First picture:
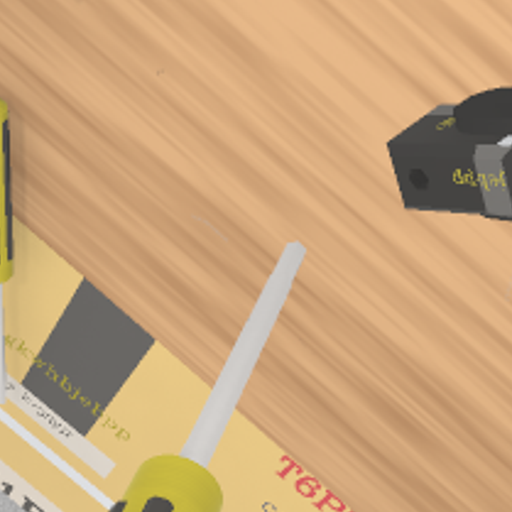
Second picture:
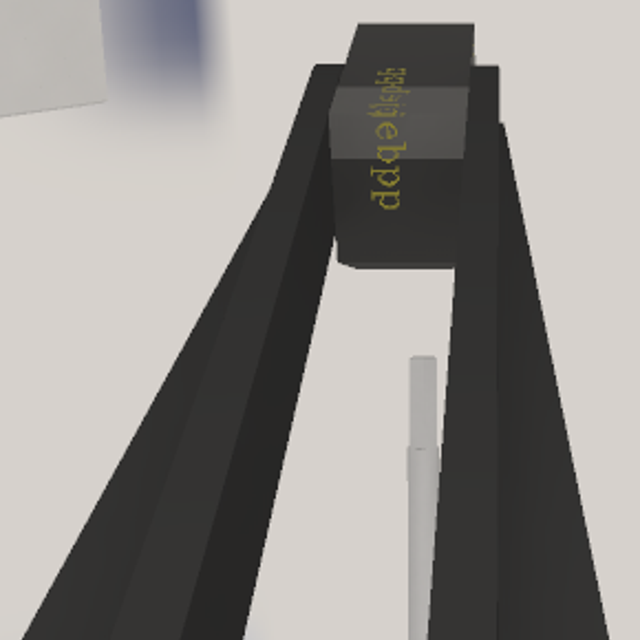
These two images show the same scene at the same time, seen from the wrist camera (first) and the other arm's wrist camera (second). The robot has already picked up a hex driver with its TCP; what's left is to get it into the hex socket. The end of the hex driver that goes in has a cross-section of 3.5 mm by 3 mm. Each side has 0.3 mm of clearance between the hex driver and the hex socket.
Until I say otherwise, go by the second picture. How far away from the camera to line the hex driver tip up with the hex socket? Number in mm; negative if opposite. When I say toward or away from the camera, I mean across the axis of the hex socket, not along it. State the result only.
-5.6
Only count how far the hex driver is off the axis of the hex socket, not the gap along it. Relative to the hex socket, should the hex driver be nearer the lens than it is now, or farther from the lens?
Nearer
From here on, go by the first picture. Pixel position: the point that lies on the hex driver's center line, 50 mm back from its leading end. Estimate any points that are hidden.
[195, 455]
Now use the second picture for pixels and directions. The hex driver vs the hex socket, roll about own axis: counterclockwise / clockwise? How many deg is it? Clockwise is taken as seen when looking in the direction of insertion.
Hard to tell from this view: probably between 34° clockwise and 1° clockwise. I'd look again from closer, or from another side.
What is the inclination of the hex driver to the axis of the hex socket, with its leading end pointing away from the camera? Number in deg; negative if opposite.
29
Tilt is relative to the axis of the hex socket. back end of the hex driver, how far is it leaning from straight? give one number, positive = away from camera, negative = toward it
-29°
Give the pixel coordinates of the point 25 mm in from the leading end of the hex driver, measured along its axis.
[423, 583]
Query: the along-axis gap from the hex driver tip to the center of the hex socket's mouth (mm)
23.6 mm
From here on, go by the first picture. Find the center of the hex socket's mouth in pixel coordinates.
[418, 179]
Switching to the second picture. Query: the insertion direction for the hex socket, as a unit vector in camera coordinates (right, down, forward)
[0.01, -0.91, -0.41]
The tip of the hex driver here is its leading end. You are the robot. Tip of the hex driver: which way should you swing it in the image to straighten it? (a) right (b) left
b
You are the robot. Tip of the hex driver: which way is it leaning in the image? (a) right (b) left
a
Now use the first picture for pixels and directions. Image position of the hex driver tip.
[295, 250]
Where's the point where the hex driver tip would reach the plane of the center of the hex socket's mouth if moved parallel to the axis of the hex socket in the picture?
[392, 178]
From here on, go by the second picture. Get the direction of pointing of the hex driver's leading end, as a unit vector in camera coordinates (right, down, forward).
[-0.01, -1.00, 0.09]
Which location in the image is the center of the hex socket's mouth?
[411, 190]
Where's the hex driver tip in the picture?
[422, 357]
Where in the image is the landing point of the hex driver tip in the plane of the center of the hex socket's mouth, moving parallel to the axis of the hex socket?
[416, 168]
